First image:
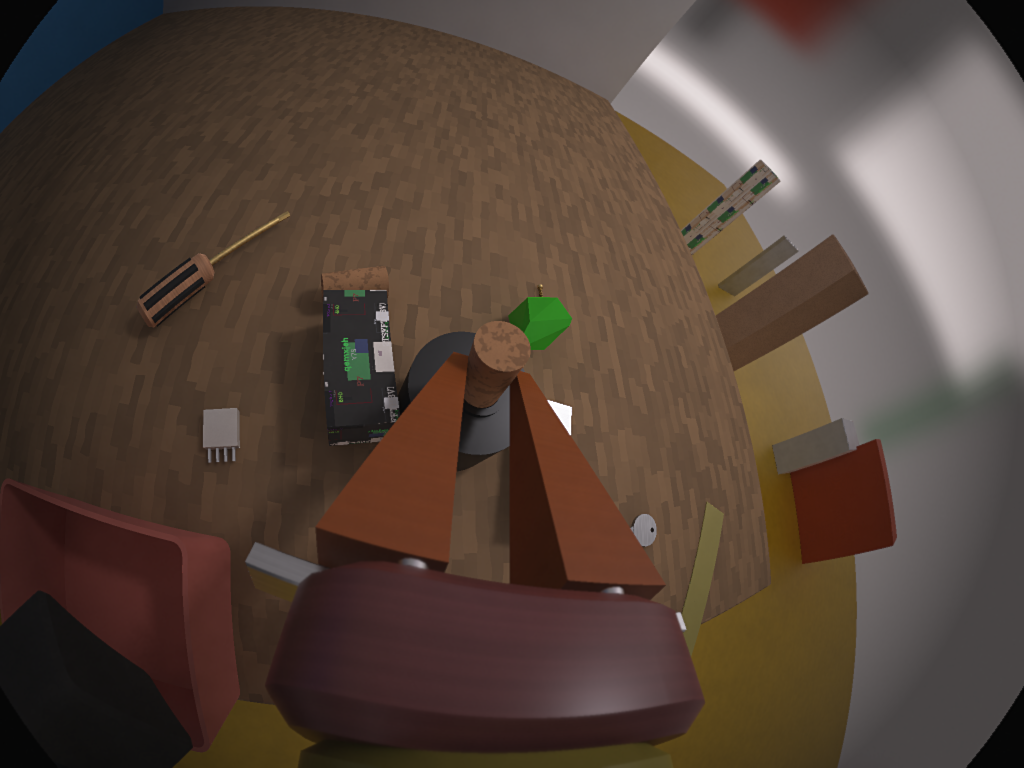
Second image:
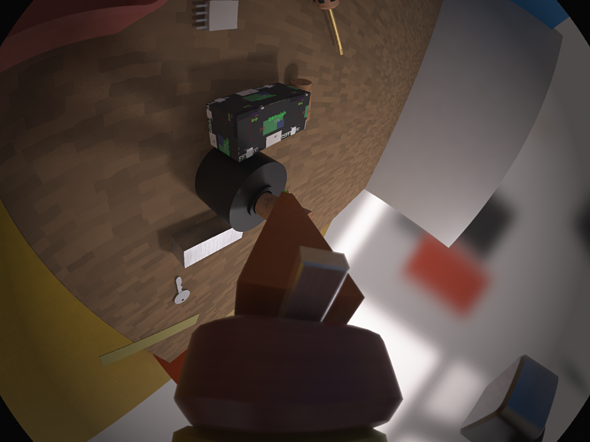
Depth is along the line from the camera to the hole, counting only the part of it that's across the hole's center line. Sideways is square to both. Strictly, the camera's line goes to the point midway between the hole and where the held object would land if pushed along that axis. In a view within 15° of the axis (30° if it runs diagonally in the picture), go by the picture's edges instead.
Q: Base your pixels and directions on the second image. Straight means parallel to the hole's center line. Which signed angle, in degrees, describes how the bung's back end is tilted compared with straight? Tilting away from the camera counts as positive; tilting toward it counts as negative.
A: -5°
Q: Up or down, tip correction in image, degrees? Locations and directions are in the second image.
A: Up 7°
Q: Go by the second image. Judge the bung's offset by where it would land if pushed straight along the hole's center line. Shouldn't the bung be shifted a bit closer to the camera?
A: No
